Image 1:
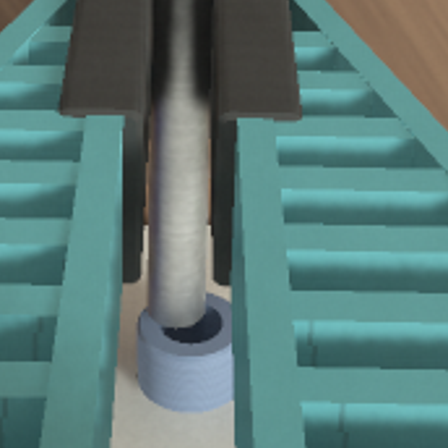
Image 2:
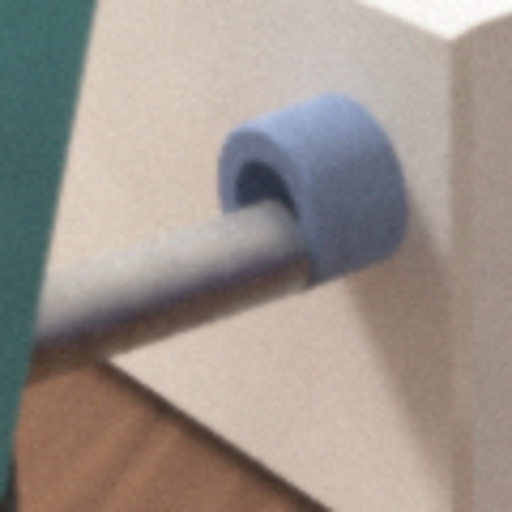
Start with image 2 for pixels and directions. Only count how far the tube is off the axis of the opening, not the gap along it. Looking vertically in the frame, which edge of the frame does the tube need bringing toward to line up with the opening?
The top edge
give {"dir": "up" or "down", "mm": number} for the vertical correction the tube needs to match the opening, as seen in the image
{"dir": "up", "mm": 2.7}
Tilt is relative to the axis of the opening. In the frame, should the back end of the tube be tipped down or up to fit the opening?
down
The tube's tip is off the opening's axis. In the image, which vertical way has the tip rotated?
Down
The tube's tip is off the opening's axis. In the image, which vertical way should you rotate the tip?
Up
